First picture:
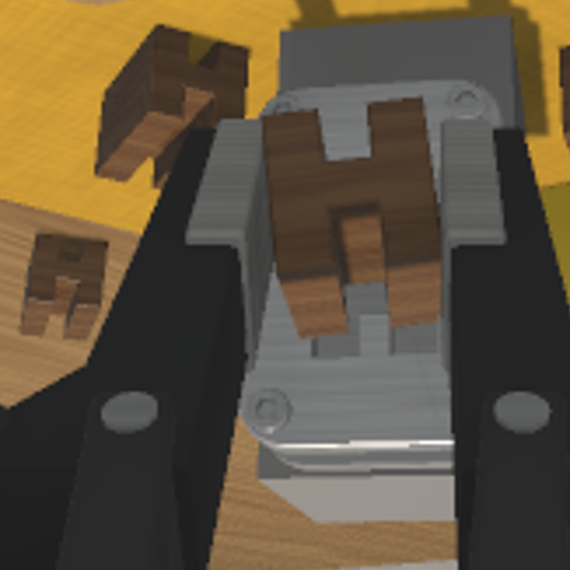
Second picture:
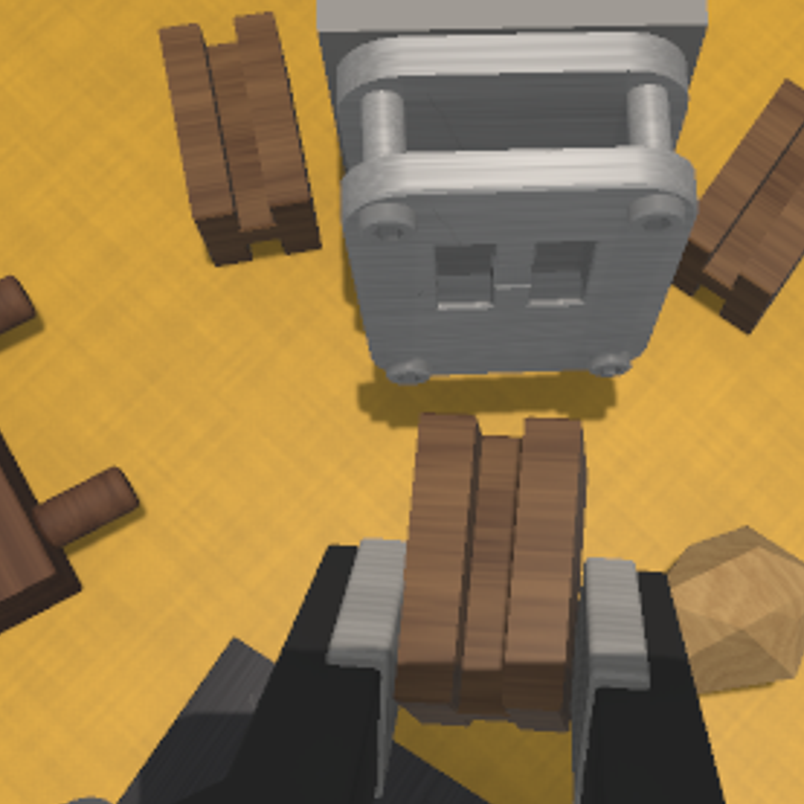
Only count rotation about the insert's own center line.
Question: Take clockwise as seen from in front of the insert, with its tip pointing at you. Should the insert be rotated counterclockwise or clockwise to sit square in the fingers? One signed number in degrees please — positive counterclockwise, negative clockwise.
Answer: 7
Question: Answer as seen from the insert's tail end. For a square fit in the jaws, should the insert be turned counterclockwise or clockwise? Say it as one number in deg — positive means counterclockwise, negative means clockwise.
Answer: -7
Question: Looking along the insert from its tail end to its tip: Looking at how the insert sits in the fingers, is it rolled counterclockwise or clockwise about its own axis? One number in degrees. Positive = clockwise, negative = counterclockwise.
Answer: -7
